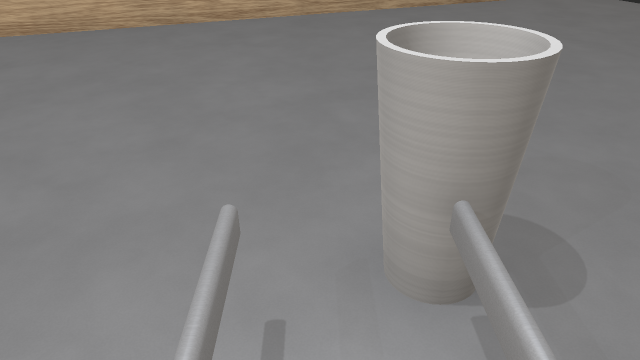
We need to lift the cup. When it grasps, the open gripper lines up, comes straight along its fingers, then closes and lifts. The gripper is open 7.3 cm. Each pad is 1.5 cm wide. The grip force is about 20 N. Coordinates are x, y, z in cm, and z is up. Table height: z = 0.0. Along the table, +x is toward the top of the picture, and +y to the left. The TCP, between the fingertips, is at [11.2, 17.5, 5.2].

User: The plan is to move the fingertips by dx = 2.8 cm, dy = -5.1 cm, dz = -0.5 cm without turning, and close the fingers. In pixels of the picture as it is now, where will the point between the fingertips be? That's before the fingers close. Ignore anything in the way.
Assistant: [468, 188]

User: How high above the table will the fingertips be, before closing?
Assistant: 4.7 cm

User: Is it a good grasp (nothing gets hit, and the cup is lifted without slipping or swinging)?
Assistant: Yes

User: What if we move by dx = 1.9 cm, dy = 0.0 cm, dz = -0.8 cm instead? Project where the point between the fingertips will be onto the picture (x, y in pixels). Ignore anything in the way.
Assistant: [342, 208]

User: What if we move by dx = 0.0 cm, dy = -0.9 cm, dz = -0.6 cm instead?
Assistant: [371, 233]

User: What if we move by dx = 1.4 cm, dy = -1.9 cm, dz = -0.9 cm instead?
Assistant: [392, 214]
